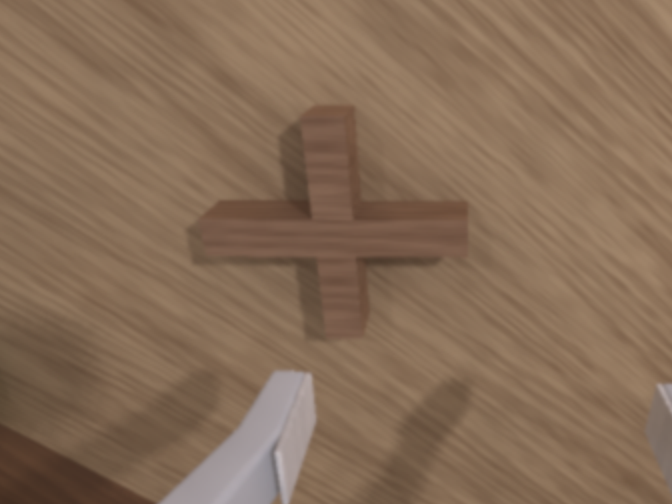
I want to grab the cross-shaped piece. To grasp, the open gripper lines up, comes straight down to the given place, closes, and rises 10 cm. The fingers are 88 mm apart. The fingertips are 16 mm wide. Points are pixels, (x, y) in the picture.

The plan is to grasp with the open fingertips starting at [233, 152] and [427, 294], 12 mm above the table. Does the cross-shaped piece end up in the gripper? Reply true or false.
true
